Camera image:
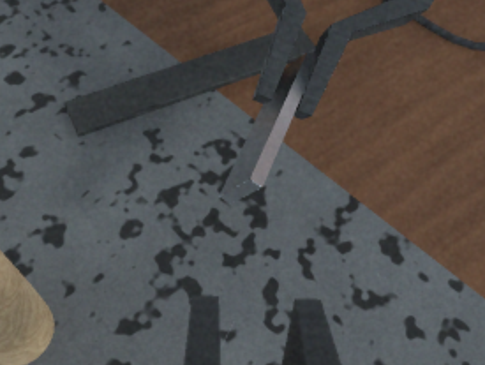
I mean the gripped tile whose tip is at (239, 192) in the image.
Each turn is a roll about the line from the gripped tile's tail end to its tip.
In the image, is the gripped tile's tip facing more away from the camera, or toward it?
toward
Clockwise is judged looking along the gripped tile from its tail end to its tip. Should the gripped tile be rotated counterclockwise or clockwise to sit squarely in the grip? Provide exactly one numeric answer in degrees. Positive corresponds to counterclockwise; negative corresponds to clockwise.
-18
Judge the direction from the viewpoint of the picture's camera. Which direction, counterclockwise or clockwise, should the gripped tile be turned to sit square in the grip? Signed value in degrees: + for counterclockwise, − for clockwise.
18
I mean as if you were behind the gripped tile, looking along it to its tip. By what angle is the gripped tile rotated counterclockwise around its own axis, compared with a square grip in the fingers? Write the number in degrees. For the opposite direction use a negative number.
18
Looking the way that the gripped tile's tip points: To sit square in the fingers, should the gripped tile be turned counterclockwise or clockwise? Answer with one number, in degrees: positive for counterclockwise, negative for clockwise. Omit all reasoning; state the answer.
-18
